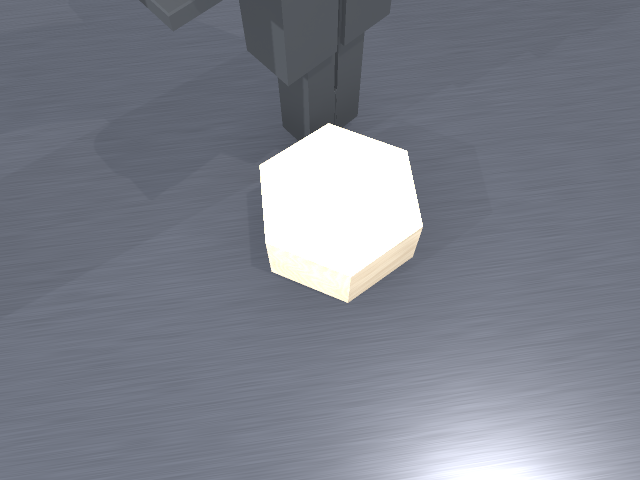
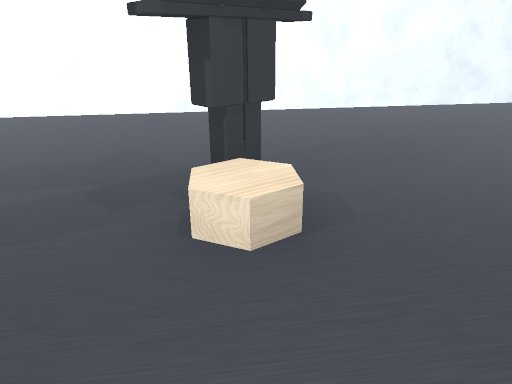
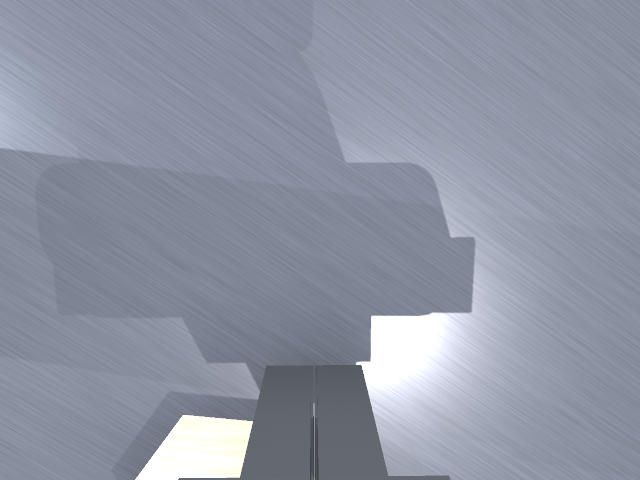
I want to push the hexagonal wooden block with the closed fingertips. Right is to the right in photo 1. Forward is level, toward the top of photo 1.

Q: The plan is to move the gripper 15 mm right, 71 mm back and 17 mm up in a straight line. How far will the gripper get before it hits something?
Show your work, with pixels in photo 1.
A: Path of the gripper's tip: (320, 121) to (359, 247)
Height above the table: 7 mm to 24 mm
After 6 mm, a finger hits the hexagonal wooden block at (311, 134).
Answer: About 6 mm
